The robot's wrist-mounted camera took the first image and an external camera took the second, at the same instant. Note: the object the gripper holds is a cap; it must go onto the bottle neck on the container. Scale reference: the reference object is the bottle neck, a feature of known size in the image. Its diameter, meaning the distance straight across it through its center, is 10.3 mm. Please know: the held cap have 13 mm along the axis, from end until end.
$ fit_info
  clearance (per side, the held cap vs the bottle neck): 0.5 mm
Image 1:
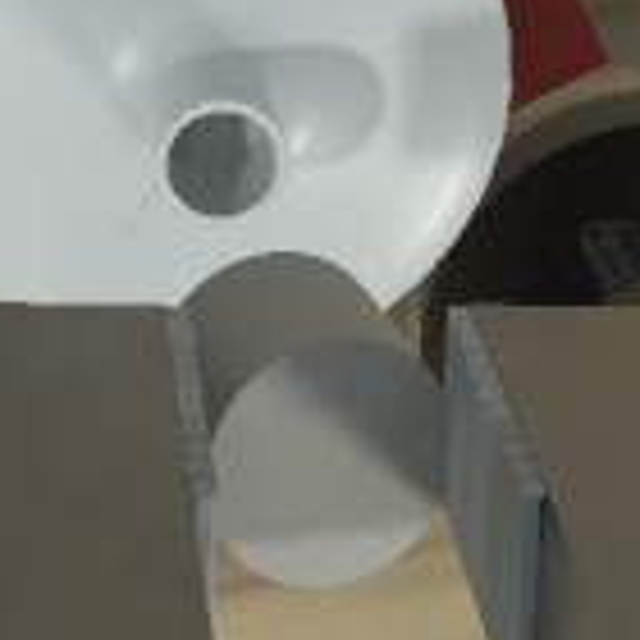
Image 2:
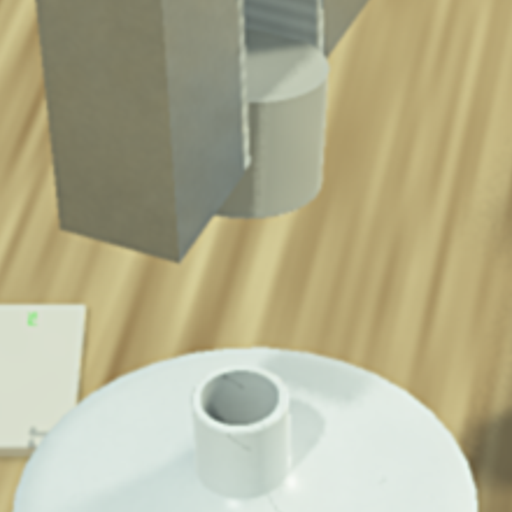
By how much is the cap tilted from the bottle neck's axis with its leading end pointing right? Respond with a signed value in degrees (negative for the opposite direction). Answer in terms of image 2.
-4

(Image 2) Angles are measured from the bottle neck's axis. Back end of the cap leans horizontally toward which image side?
Right
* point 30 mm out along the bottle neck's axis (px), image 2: [229, 176]
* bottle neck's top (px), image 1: [222, 164]
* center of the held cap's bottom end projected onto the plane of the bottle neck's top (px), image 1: [226, 178]
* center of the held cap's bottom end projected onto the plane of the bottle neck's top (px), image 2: [250, 398]
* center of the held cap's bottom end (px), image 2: [241, 180]
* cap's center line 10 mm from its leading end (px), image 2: [245, 88]
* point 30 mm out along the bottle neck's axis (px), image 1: [264, 354]
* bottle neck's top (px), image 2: [239, 397]
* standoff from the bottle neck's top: 29.5 mm
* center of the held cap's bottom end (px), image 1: [269, 365]
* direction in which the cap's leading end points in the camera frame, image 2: [-0.05, 0.85, 0.53]

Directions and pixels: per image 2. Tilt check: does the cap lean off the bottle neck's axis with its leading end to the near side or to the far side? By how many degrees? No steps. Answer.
near side, 10°
